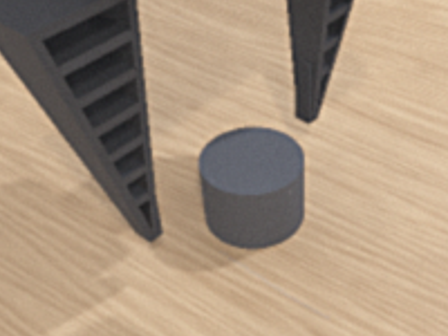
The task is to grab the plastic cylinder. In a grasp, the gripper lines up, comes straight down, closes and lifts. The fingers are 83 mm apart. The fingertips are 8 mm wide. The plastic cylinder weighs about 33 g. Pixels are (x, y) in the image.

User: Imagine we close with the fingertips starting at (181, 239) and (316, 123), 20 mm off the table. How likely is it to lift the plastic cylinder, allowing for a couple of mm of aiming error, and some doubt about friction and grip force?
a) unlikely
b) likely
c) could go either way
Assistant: b
